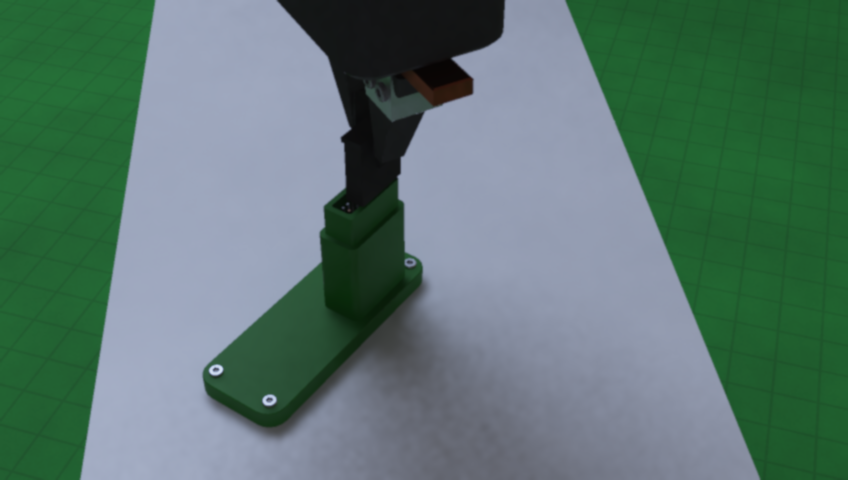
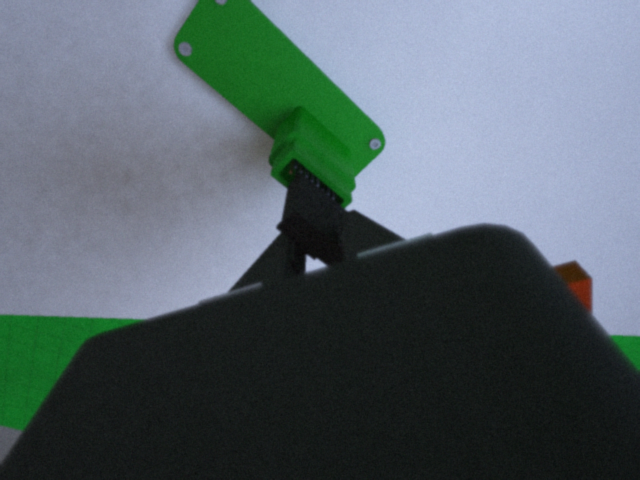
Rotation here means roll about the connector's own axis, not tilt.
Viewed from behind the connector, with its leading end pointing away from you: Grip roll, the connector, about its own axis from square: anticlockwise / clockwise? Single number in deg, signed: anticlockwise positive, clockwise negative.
27
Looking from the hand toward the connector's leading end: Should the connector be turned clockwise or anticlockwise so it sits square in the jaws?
Clockwise
